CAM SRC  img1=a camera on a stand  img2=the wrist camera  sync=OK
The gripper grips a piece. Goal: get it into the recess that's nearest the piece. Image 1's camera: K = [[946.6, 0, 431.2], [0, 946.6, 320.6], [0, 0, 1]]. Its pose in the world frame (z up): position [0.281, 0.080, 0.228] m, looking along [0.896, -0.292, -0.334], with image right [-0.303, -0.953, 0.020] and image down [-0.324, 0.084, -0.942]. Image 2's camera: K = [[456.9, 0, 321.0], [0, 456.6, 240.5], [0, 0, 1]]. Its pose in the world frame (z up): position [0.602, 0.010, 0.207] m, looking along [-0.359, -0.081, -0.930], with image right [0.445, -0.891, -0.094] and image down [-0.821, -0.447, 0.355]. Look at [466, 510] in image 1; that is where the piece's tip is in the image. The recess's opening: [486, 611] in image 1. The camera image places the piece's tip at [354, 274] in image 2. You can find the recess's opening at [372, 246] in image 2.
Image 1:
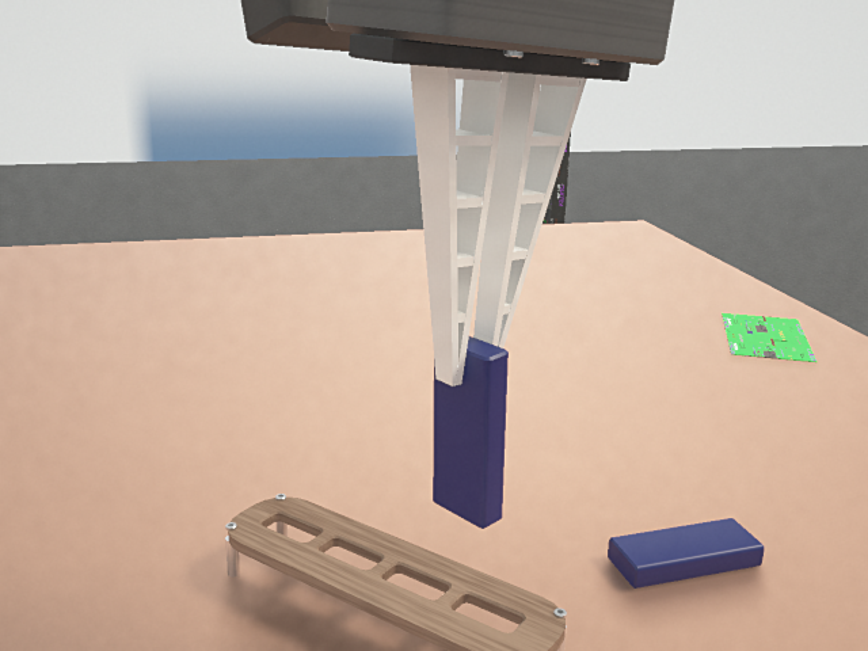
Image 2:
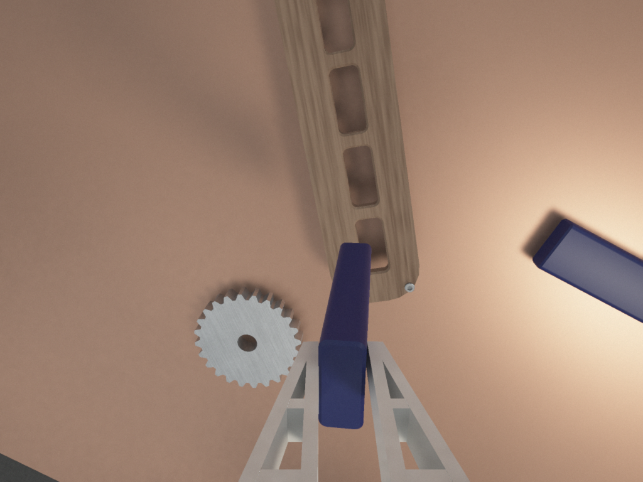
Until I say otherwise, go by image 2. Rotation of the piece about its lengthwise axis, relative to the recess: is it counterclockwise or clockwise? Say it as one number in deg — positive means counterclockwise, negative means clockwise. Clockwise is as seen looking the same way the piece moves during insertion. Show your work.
Across its leading end, its midline runs from [341, 273] to [368, 275]
Matched to the recess, that would run from [342, 276] to [367, 273]
So it's rolled about 11° clockwise
Answer: -11
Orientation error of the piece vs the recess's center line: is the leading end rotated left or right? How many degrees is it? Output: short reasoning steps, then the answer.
Leading end at [354, 274]
50 mm back along its center line: [344, 361]
If it were straight, that would be at [349, 360]
The difference has a component of 5.1 px left
At about 4.05 px/mm, that's 5.1 / 4.05 = 1.3 mm
Its tail end leans asin(1.3 / 50) = 1° that way, so its leading end points right
Answer: 1° right
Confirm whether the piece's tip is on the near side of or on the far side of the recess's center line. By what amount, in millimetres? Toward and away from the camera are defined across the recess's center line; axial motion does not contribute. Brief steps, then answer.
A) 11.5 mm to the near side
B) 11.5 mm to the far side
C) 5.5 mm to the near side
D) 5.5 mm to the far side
Image 2: leading end at [354, 274], recess at [372, 246]
Image 1: leading end at [466, 510], recess at [486, 611]
Let g be the gap along the axis, d the offset away from image 2's camera, and s the offset to the right in image 2
s ≈ -6.4 mm
In image 2 it looks 9.7 mm out along the axis: 0.37 g + 0.93 d + 0.04 s = 9.7
In image 1 it looks 31.8 mm out along the axis: 0.8 g - 0.38 d + 0.46 s = 31.8
Solving: g = 40.8 mm, d = -5.5 mm
Answer: C
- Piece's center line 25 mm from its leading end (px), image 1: [468, 444]
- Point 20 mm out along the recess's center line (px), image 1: [489, 562]
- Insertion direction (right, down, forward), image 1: [-0.02, 0.94, 0.33]
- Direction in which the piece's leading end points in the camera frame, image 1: [-0.01, 0.93, 0.36]
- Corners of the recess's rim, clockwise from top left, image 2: [354, 221], [380, 217], [389, 270], [363, 274]
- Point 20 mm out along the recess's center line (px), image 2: [372, 265]
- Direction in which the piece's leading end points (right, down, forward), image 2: [0.12, -0.36, 0.93]
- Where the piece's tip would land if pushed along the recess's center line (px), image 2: [357, 234]
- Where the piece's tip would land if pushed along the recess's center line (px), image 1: [463, 612]
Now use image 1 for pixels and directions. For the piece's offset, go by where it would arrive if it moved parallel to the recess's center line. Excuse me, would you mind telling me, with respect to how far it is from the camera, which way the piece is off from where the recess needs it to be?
Too near the camera
